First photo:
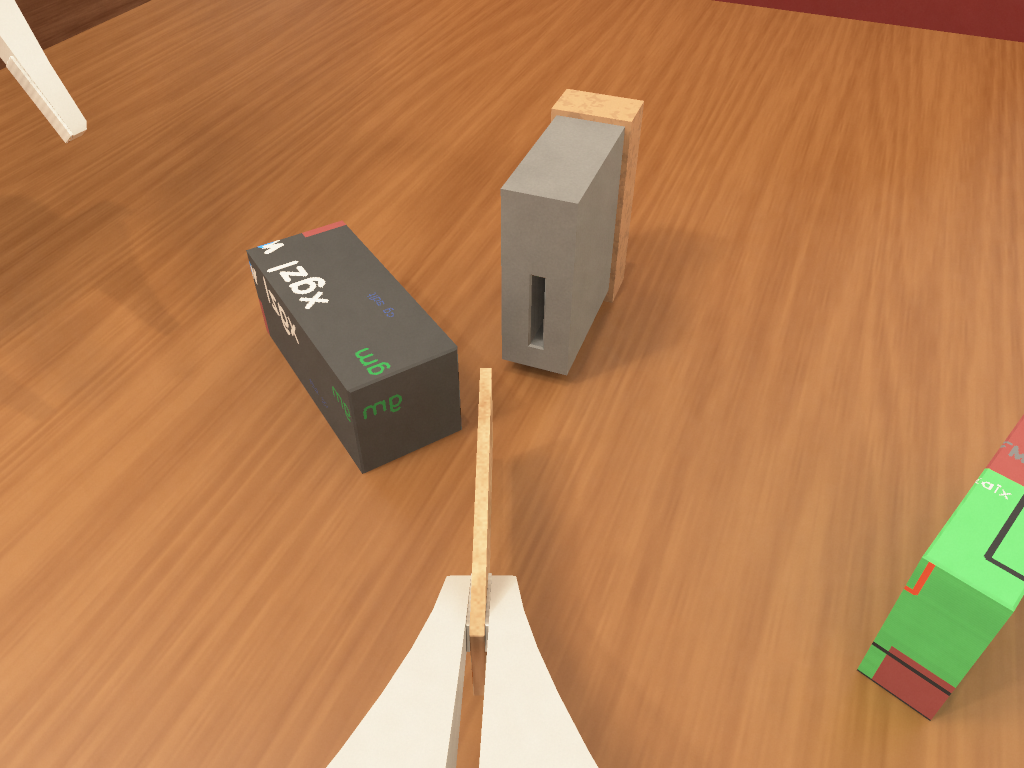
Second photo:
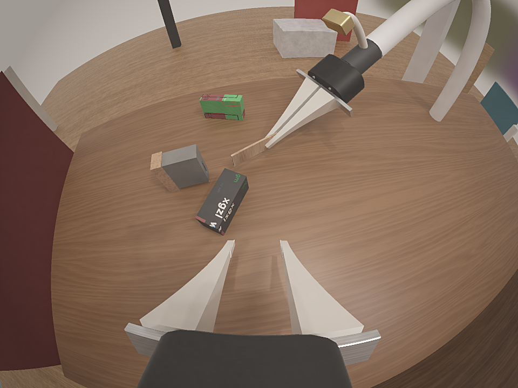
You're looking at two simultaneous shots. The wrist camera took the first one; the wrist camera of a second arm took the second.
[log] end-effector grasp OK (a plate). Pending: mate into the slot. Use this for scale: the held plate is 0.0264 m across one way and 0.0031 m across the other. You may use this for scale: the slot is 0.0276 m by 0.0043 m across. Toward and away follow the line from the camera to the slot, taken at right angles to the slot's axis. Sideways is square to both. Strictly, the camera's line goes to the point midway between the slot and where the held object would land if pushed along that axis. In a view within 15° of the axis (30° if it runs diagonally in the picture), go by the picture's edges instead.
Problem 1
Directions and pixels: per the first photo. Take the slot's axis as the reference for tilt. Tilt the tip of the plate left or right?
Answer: Right
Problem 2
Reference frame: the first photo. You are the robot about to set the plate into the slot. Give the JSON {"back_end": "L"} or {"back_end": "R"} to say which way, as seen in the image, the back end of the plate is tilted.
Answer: {"back_end": "R"}
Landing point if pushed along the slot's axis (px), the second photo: [204, 167]
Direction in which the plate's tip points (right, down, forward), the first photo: [0.00, -0.69, 0.72]
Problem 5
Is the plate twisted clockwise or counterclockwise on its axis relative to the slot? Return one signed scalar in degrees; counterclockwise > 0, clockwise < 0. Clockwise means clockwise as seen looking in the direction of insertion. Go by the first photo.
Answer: 0
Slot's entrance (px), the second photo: [204, 167]
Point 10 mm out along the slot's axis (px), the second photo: [211, 165]
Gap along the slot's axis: 43 mm
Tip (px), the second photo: [232, 161]
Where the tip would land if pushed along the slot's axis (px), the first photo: [536, 314]
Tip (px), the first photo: [486, 402]
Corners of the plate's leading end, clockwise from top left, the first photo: [480, 367], [491, 367], [493, 433], [482, 433]
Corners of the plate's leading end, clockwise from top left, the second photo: [230, 155], [231, 156], [234, 166], [233, 165]
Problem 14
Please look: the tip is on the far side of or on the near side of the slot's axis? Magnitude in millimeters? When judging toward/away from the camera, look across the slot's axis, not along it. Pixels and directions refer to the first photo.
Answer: 0 mm
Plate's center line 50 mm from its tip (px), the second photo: [261, 146]
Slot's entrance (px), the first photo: [536, 313]
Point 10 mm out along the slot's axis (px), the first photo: [526, 332]
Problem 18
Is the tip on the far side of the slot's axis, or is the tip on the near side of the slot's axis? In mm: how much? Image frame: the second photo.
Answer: 0 mm
